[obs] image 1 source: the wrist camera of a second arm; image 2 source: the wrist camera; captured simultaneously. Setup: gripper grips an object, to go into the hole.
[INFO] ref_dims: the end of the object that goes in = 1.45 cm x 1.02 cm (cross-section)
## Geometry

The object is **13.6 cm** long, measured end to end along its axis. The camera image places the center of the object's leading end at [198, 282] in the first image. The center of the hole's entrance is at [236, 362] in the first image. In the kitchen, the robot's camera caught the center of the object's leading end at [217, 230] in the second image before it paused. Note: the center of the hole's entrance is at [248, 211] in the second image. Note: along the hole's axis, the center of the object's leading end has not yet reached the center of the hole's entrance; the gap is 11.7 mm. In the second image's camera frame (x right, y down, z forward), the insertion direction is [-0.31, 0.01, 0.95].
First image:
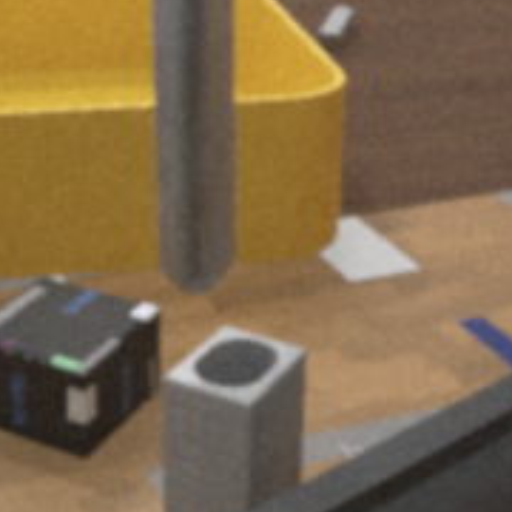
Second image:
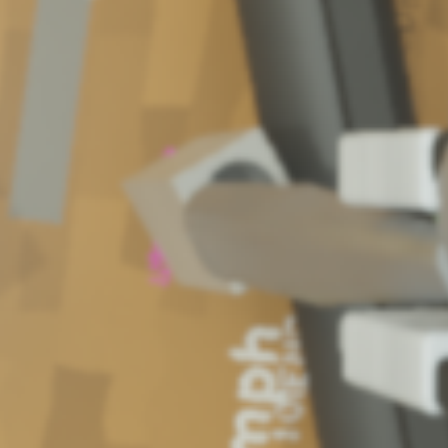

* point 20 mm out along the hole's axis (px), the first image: [238, 251]
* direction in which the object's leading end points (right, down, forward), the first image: [0.04, 0.94, 0.34]
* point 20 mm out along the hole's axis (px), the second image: [286, 211]
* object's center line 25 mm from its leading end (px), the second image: [263, 237]
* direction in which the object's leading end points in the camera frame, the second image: [-0.30, -0.01, 0.95]
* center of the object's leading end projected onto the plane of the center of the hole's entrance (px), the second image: [198, 229]
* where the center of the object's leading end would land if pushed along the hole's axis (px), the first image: [198, 345]
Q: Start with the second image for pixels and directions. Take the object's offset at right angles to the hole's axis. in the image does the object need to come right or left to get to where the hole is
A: right
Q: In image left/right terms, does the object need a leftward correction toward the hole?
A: No
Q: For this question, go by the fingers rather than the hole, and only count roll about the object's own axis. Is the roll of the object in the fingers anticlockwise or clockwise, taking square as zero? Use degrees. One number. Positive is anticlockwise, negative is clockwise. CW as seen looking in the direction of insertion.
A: 26
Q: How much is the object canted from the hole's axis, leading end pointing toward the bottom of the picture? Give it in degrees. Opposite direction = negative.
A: -1
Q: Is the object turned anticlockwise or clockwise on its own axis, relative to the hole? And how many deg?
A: 3° clockwise
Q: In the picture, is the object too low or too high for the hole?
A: It's too low in the picture.
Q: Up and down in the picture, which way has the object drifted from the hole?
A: Down
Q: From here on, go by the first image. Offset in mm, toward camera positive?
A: -5 mm
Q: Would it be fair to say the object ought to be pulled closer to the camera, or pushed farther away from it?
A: pulled
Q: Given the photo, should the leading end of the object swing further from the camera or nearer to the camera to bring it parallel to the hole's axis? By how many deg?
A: 0°
